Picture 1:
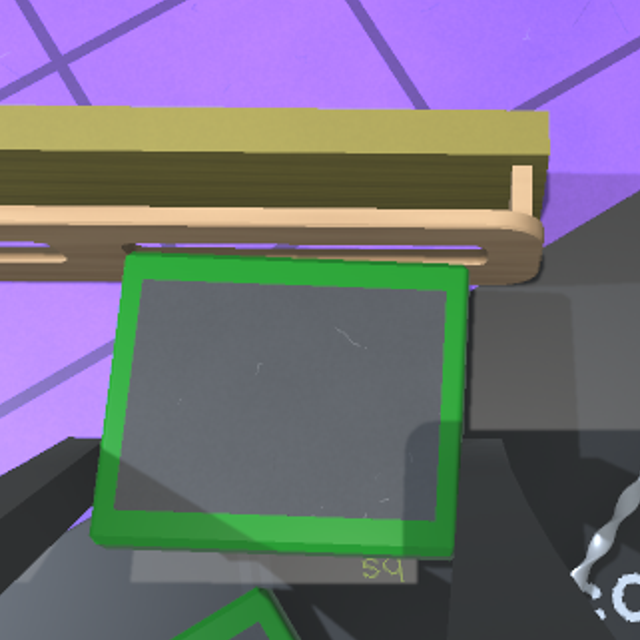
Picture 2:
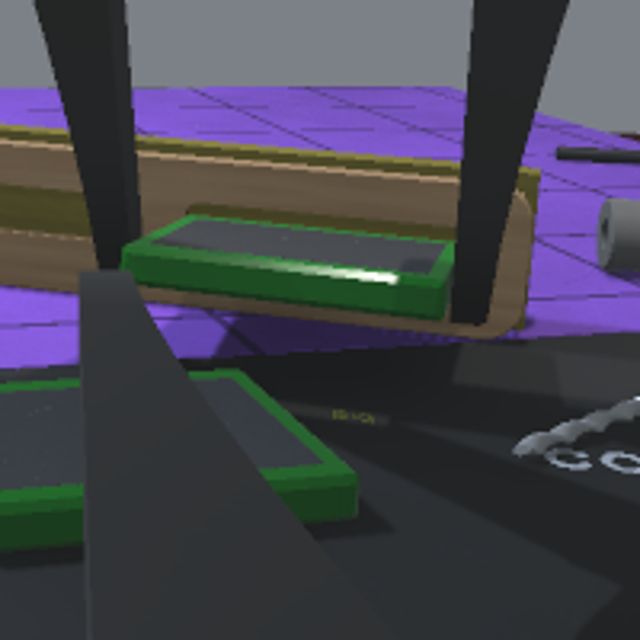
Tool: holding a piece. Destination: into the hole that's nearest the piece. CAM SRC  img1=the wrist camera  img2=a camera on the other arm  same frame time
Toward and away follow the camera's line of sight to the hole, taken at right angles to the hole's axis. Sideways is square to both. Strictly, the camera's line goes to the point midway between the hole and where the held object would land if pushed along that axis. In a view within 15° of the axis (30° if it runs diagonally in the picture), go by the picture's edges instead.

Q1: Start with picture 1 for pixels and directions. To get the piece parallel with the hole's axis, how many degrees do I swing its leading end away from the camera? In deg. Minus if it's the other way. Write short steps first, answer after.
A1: If it were straight, the piece would be seen about 73° from end-on
It's seen about 68° from end-on
Its back end leans 73 - 68 = 5° toward the camera, so its leading end points away from the camera
So: -5

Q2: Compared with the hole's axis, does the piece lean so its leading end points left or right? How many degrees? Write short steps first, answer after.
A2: Leading end at (300, 263)
30 mm back along its center line: (284, 447)
If it were straight, that would be at (294, 450)
The difference has a component of 9.2 px left
At about 6.66 px/mm, that's 9.2 / 6.66 = 1.4 mm
Its back end leans asin(1.4 / 30) = 3° that way, so its leading end points right
So: Right, 3 degrees

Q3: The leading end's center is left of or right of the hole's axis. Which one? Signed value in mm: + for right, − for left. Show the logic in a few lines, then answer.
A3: Leading end at (300, 263), hole at (307, 254)
Gap along the axis ≈ 1.2 mm
Pushed straight in, it lands at (301, 256)
Its miss has a component of 6.4 px left
Scale that way ≈ 6.4 px/mm
Offset = 6.4 / 6.4 = 1.0 mm
So: -1.0

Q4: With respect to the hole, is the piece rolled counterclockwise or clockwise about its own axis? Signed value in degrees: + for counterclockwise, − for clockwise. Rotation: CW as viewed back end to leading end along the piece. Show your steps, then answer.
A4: Across its leading end, its midline runs from (137, 257) to (463, 269)
Matched to the hole, that would run from (137, 257) to (463, 269)
So it's rolled about 0°
So: 0
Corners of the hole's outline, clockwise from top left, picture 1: (116, 243), (487, 246), (487, 265), (136, 262)
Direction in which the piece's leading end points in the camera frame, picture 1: [0.03, -0.96, 0.27]
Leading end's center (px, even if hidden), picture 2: (322, 244)
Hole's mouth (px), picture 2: (329, 240)
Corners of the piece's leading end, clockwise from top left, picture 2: (193, 219), (461, 247), (459, 271), (191, 242)
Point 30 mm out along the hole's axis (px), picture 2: (306, 278)
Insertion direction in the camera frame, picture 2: [0.28, -0.21, 0.94]
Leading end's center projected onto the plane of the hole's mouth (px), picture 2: (323, 243)

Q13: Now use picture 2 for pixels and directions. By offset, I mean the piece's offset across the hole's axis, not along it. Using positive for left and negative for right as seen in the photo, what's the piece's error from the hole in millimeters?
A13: +0.7 mm

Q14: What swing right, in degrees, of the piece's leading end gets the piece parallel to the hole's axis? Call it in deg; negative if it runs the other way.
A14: -4

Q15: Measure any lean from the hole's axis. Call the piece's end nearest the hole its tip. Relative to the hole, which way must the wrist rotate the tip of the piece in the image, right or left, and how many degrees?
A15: Left, 4 degrees
